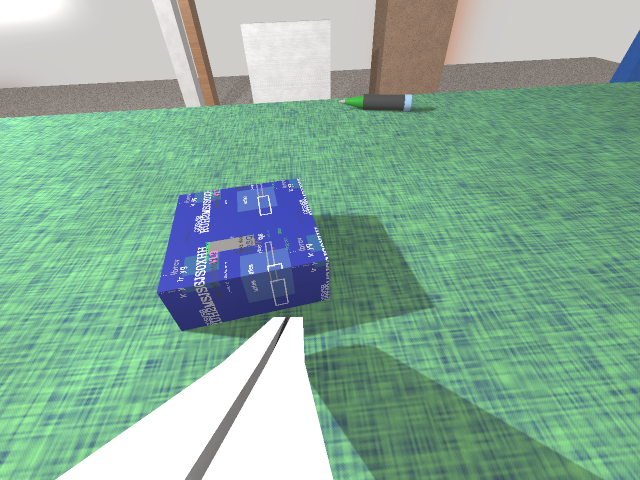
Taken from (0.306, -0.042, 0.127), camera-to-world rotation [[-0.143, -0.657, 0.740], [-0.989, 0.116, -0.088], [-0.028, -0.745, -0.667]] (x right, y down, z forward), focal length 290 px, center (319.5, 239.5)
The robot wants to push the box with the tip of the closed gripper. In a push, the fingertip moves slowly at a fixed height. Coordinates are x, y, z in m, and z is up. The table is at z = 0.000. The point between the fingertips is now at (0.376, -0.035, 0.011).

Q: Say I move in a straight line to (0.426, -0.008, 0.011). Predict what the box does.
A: It slides, and turns clockwise by about 15° (seen from above).
